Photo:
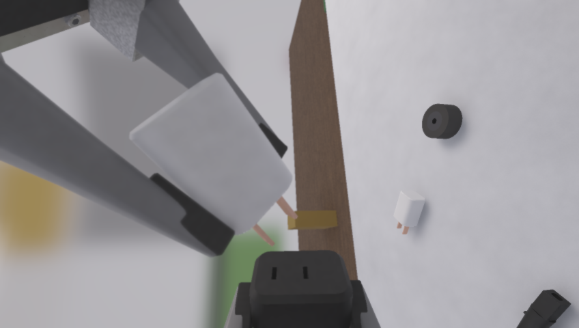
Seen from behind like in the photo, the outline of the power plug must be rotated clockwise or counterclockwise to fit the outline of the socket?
clockwise

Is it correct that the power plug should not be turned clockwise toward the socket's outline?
No

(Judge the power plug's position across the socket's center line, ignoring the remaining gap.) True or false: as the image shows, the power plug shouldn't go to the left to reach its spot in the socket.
True

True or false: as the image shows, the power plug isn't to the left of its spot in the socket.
False

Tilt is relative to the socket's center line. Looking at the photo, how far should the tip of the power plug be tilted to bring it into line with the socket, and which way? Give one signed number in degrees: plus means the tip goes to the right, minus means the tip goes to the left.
-29°

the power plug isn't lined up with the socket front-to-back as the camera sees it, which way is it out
forward, toward the camera

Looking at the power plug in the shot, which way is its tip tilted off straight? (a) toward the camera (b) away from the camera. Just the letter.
b

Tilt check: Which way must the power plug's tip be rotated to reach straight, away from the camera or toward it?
The tip must be rotated 14° toward the camera.

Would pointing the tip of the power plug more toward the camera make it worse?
No

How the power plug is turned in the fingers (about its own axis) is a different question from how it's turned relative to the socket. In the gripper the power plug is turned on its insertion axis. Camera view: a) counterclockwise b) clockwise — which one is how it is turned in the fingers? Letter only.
b

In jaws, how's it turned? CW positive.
+22°
